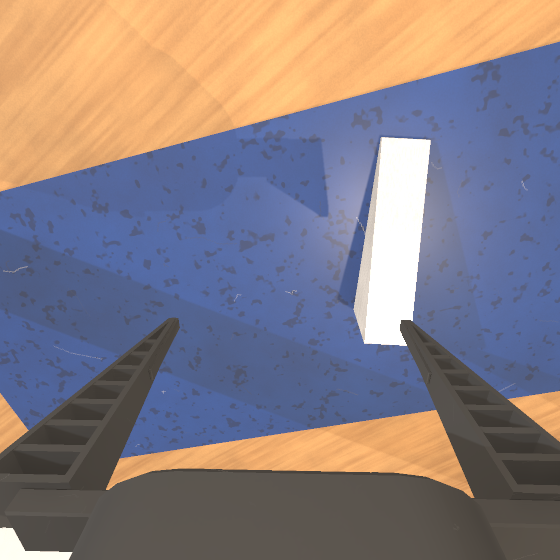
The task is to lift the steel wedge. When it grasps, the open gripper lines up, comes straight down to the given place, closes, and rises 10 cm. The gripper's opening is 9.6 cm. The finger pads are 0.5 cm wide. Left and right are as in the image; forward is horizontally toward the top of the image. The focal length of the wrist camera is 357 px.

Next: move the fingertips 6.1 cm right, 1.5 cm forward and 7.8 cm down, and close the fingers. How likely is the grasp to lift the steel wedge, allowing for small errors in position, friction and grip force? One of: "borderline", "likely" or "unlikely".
likely

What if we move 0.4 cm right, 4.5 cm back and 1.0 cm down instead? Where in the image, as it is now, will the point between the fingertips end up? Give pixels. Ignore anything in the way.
(295, 387)

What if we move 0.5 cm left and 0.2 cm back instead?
(278, 326)

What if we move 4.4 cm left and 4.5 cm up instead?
(151, 396)

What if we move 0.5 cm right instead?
(301, 323)

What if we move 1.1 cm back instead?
(288, 343)

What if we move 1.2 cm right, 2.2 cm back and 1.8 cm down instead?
(311, 340)

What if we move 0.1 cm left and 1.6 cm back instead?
(285, 354)

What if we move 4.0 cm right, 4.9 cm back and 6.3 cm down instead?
(349, 335)
